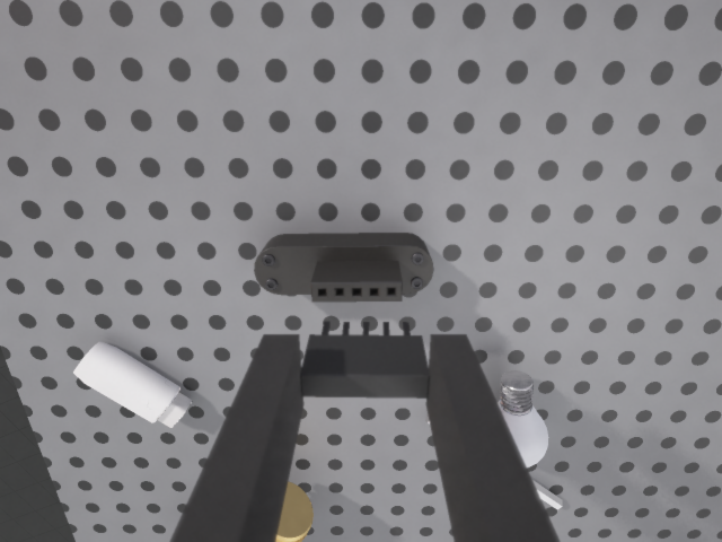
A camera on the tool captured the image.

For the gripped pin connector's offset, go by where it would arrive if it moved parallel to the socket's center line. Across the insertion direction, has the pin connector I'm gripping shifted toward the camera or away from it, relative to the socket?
It has shifted away from the camera.
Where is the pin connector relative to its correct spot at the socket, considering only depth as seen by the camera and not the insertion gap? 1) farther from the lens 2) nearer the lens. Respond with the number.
1
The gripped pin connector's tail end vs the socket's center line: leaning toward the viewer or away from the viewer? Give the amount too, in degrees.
Away, 3 deg
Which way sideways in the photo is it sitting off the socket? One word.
right
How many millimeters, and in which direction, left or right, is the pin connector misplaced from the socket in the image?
2.8 mm, right
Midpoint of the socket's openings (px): (356, 292)
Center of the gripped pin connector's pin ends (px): (366, 324)
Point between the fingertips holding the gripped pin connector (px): (364, 365)
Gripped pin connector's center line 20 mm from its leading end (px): (365, 375)
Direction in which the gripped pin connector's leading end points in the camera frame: [0.02, -0.41, 0.91]
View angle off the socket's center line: 26 deg
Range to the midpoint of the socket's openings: 11.9 cm
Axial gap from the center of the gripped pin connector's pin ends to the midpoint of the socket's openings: 15.4 mm
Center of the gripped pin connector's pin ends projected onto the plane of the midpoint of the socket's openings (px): (366, 297)
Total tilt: 3 deg
